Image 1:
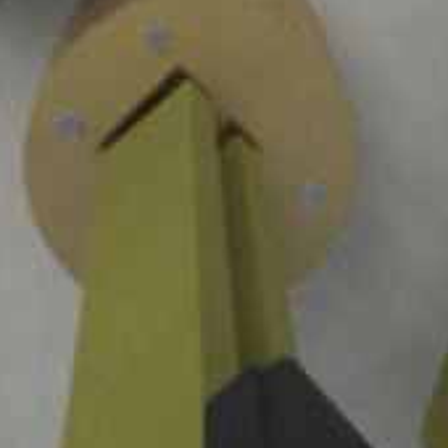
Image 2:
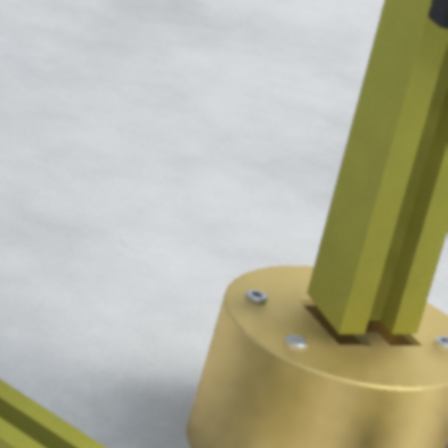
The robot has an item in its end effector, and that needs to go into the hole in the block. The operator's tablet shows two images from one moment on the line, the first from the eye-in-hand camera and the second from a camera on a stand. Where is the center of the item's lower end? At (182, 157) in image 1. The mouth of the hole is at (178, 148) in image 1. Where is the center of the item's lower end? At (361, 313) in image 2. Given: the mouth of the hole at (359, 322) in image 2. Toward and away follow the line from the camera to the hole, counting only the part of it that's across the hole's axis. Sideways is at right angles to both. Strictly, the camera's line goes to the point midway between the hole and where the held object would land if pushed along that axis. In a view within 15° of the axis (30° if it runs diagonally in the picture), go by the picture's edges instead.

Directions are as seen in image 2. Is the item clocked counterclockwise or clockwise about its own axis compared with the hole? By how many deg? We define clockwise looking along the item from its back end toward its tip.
clockwise, 3 degrees
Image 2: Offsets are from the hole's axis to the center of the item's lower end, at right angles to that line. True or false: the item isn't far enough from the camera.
True
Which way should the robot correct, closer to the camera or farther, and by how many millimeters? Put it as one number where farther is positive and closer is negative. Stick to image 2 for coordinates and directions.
+0.8 mm
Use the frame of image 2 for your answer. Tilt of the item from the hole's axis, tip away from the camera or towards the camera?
away
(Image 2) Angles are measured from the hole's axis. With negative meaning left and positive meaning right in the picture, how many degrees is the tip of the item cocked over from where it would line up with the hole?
2°
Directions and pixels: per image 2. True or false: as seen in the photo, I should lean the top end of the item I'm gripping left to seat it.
False
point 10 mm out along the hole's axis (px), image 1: (177, 175)
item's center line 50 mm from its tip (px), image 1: (187, 347)
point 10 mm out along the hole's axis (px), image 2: (371, 286)
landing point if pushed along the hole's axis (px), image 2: (357, 323)
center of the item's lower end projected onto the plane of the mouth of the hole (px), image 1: (183, 149)
